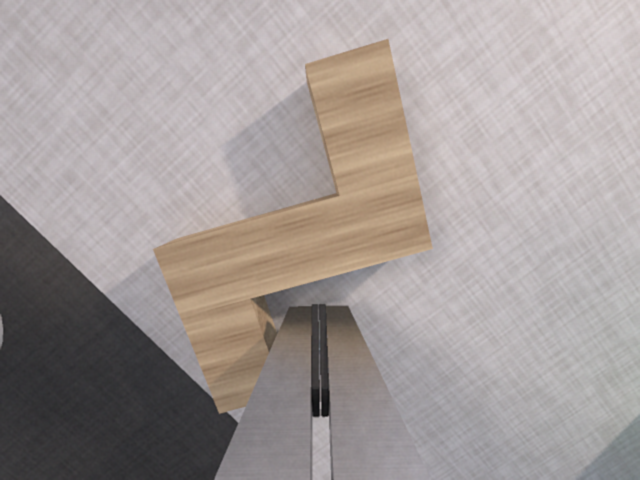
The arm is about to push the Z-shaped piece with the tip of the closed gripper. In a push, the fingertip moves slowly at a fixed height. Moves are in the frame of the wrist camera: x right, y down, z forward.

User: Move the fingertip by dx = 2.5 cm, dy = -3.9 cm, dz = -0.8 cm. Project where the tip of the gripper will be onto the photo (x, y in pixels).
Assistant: [389, 215]

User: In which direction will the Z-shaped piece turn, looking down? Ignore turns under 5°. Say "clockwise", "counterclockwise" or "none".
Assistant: counterclockwise

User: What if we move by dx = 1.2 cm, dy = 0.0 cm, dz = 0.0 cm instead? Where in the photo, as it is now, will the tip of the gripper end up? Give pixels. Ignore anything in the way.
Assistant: [351, 319]

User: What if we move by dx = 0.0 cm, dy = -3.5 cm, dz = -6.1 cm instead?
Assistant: [317, 210]
